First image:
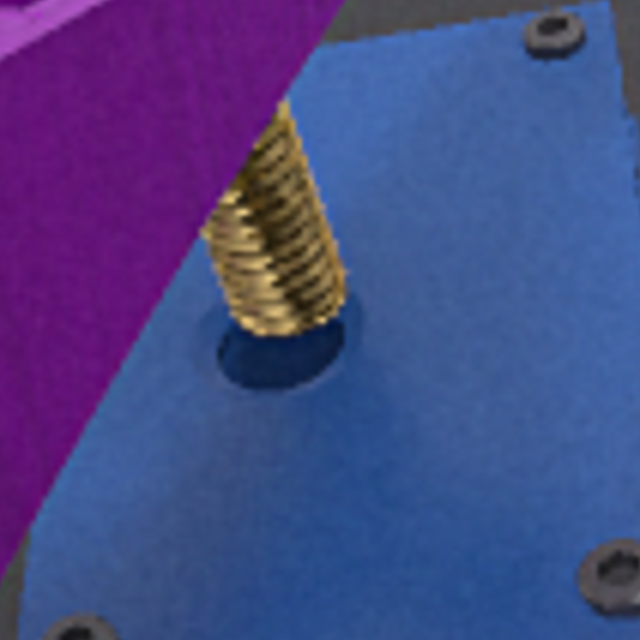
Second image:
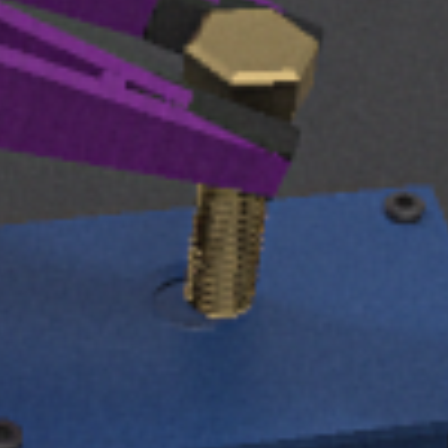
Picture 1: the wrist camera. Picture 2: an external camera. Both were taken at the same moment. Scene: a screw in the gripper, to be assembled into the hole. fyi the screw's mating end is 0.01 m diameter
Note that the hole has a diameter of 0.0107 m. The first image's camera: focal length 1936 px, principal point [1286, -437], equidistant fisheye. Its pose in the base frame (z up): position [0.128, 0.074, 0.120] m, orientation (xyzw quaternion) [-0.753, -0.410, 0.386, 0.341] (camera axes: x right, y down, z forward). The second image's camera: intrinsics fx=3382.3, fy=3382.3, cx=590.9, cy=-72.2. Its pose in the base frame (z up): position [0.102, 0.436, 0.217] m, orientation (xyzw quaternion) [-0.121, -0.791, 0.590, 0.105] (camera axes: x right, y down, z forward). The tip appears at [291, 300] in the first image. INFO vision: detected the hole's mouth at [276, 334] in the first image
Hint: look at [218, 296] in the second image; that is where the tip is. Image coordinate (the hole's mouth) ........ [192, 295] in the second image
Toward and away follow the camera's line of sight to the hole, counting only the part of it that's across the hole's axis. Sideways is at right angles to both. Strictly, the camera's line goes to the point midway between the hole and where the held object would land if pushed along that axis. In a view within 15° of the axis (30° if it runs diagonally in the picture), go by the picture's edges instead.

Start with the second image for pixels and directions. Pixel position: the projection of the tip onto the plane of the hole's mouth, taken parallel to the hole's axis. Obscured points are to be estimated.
[218, 298]

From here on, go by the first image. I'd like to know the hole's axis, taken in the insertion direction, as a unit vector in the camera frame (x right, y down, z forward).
[0.01, 0.92, 0.38]

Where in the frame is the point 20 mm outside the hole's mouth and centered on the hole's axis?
[196, 134]

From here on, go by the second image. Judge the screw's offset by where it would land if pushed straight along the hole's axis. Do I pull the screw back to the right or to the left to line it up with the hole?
left

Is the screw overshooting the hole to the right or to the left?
right

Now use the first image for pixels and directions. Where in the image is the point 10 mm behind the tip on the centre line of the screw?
[255, 201]

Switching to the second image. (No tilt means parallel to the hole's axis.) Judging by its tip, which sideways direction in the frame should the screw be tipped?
Right

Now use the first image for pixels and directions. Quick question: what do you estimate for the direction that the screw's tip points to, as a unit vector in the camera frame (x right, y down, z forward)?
[0.01, 0.94, 0.34]

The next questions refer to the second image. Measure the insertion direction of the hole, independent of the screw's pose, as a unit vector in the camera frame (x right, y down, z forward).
[-0.12, 0.82, 0.56]

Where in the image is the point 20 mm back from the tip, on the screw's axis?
[233, 184]

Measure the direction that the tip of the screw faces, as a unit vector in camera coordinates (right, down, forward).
[-0.16, 0.82, 0.55]

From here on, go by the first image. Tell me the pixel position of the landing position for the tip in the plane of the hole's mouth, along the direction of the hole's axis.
[293, 303]

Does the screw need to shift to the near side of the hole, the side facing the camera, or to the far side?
near

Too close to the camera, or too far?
Too far.
